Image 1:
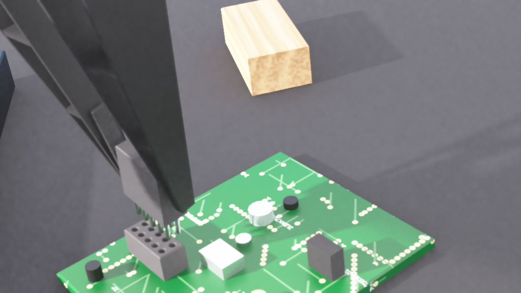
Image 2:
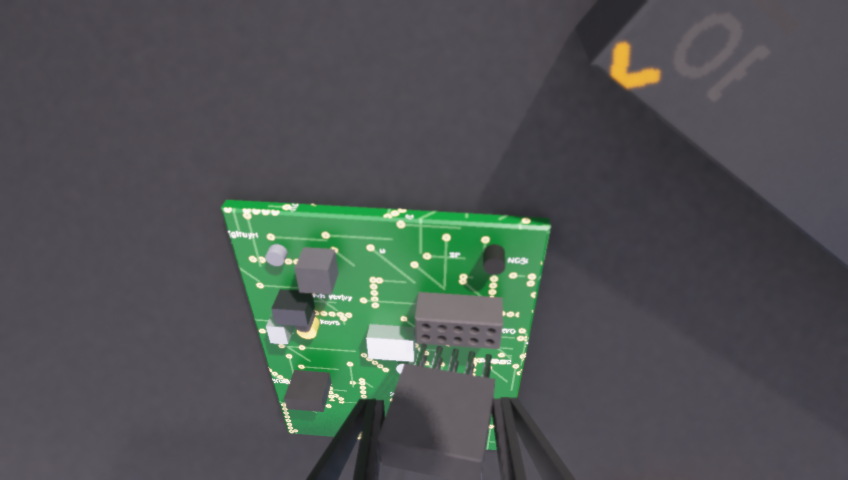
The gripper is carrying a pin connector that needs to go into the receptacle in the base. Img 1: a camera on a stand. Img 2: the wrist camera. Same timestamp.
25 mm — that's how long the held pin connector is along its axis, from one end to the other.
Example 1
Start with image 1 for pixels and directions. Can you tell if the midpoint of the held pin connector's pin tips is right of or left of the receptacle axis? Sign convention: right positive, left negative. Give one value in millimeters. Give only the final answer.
2.3

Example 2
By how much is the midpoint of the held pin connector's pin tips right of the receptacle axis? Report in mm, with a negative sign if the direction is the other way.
2.3
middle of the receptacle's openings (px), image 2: [458, 335]

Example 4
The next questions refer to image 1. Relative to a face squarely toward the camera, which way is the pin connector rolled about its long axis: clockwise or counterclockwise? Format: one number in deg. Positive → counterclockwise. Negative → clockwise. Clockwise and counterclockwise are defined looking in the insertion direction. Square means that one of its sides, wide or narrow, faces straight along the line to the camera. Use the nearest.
30
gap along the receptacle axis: 3.9 mm
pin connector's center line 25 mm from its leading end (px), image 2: [429, 462]
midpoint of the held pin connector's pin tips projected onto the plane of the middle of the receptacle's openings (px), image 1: [161, 233]

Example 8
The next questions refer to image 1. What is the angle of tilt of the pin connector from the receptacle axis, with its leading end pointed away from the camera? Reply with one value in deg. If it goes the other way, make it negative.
9

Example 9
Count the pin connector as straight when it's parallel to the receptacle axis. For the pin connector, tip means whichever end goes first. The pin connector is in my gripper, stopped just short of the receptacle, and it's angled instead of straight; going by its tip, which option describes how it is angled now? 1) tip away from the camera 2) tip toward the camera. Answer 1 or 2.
1
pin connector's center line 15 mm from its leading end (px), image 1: [152, 183]
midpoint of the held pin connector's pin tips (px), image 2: [455, 356]
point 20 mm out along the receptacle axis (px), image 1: [140, 178]
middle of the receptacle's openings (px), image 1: [153, 236]

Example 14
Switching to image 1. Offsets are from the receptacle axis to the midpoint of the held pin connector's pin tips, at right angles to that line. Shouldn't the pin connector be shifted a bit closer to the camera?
Yes

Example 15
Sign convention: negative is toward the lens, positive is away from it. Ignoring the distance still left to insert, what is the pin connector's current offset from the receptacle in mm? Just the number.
0.9
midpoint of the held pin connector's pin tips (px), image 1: [158, 222]
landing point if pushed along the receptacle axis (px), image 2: [456, 342]
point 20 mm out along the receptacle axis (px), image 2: [453, 416]

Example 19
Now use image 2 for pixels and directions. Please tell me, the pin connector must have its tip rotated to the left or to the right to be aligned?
To the left.

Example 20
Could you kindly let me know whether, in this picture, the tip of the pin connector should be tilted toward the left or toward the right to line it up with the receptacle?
The tip should be tilted toward the left.

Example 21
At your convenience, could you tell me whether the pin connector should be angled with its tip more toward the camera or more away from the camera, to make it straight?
Toward

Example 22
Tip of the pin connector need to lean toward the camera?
Yes
